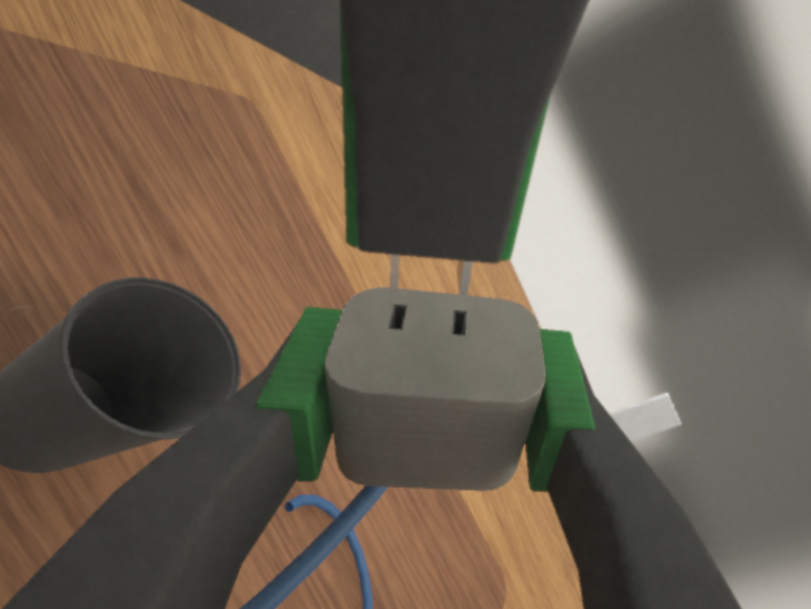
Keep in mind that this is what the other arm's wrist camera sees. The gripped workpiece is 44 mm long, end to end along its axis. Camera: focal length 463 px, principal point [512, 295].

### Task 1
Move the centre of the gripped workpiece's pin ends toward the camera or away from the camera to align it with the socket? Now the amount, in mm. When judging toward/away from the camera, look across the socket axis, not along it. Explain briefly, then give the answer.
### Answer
Tip at [428, 284], socket at [429, 319]
Gap along the axis ≈ 11.0 mm
Pushed straight in, it lands at [425, 326]
Its miss has a component of 7.1 px toward the camera
Scale that way ≈ 3.29 px/mm
Offset = 7.1 / 3.29 = 2.2 mm
So: 2.2 mm away
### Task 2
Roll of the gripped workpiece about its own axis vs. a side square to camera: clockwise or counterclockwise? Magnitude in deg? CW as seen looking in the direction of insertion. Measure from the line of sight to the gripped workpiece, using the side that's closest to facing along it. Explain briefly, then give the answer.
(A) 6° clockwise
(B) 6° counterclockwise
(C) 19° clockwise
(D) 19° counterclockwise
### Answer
Across its tip, its midline runs from [389, 282] to [465, 285]
Square to the camera, that would run from [390, 280] to [465, 287]
So it's rolled about 6° counterclockwise
So: B
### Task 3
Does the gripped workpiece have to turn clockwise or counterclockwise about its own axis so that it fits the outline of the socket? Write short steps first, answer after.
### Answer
Across its tip, its midline runs from [389, 282] to [465, 285]
Matched to the socket, that would run from [390, 279] to [465, 288]
So it's rolled about 8° counterclockwise
So: Clockwise
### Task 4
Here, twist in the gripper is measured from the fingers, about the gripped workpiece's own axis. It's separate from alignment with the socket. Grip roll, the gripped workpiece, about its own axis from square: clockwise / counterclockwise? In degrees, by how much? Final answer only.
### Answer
3° counterclockwise
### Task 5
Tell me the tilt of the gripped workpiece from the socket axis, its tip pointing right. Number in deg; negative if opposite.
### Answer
-1
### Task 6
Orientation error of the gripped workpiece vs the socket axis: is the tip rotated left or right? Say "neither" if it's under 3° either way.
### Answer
neither
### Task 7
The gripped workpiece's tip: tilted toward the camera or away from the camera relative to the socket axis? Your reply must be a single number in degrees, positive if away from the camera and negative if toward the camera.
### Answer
2
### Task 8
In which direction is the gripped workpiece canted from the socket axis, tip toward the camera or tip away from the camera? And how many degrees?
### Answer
2° away
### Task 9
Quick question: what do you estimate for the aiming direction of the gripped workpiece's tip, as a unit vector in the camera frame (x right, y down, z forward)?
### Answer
[-0.19, 0.74, 0.64]
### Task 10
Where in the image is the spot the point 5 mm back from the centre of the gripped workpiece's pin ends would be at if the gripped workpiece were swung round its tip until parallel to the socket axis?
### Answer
[429, 262]
